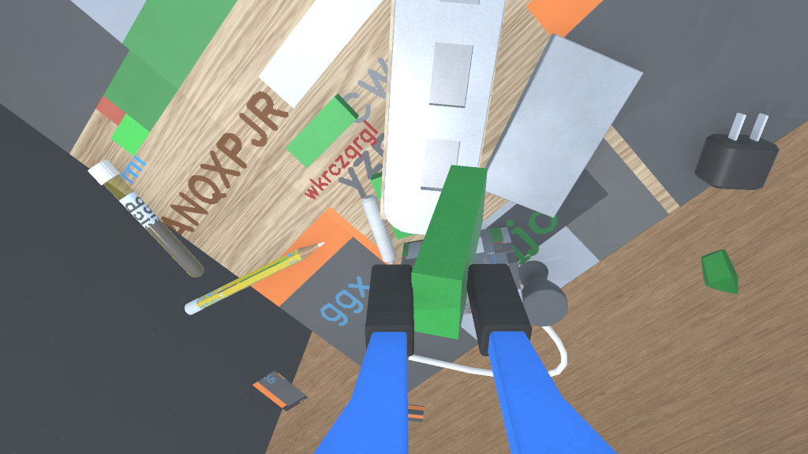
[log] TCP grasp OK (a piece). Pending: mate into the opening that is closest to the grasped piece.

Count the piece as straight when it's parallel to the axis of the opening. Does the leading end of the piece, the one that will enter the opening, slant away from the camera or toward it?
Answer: toward

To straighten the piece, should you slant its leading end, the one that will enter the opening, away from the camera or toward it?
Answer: away

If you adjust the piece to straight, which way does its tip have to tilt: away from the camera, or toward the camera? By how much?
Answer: Away from the camera, 8 degrees

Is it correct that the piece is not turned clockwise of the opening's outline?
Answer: Yes

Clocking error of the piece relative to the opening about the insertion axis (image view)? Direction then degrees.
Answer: CCW 5 deg

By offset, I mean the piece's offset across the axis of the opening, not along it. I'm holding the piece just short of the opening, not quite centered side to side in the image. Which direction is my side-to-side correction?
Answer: Leftward.

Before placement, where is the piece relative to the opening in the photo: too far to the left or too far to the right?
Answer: It's too far to the right.

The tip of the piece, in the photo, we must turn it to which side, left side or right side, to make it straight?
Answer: left

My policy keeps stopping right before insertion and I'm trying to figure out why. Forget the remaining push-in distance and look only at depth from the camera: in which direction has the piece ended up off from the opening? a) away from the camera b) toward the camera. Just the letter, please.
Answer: b

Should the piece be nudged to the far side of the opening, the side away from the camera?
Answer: Yes

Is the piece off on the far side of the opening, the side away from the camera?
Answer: No
